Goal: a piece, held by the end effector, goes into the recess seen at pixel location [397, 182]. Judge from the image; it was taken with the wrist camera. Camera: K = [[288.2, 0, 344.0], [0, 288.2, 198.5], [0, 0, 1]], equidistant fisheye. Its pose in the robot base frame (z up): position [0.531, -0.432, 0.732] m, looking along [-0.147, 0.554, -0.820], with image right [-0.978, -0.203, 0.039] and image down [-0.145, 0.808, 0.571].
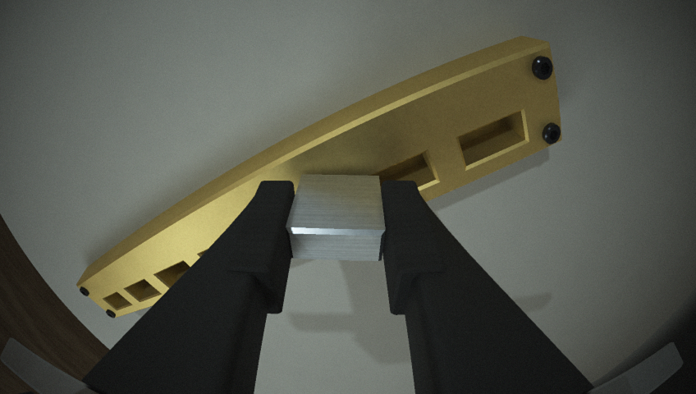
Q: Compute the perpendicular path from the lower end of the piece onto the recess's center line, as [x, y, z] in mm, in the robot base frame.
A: [-14.7, -3.9, 0.0]
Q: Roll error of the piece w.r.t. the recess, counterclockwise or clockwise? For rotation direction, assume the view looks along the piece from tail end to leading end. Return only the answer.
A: Clockwise
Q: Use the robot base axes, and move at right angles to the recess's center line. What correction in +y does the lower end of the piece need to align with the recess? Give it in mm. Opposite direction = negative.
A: -4
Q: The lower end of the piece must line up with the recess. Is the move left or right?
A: Right
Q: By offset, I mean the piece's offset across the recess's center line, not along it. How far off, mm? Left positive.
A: 15 mm
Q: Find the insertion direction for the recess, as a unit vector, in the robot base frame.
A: [0.00, 0.00, -1.00]
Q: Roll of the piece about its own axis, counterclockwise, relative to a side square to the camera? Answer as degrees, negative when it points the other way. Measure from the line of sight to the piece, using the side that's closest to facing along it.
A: 5
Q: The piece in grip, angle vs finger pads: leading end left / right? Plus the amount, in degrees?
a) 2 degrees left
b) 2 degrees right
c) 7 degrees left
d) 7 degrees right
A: b
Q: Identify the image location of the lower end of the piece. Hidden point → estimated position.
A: (340, 187)
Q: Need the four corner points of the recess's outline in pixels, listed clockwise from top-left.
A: (355, 184), (426, 152), (436, 180), (370, 209)
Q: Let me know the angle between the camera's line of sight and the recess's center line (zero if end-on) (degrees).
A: 34 degrees
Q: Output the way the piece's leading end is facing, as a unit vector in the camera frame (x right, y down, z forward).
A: [0.04, -0.58, 0.82]
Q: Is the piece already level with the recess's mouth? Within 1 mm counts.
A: Yes
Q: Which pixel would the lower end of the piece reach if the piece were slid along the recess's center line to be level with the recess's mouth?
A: (340, 186)
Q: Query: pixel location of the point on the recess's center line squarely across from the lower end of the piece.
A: (398, 184)
